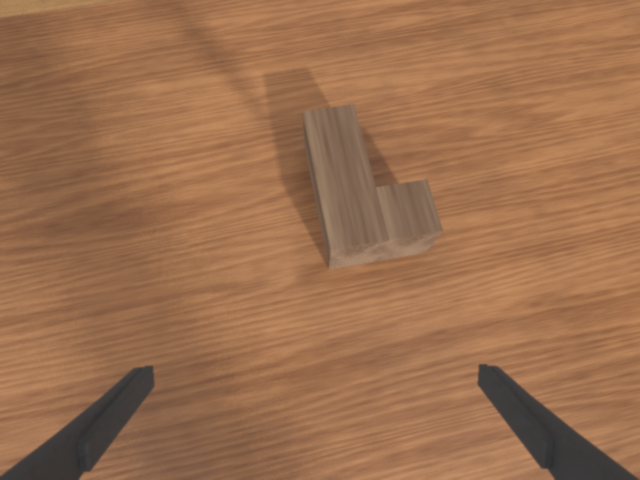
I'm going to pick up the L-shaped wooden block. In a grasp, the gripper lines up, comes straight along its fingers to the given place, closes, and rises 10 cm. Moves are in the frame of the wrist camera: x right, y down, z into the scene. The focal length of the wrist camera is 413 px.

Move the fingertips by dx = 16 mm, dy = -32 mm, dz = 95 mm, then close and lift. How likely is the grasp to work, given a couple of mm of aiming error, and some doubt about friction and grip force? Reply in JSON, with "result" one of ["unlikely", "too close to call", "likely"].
{"result": "unlikely"}

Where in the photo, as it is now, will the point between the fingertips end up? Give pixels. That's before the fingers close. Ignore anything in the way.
(348, 252)

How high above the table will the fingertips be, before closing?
17 mm

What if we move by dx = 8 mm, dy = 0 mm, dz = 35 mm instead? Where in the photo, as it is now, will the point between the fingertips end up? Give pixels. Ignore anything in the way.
(337, 343)

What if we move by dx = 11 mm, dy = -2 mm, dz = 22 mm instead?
(350, 347)

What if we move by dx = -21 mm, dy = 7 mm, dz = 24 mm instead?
(257, 372)

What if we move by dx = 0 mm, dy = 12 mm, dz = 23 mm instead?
(315, 388)
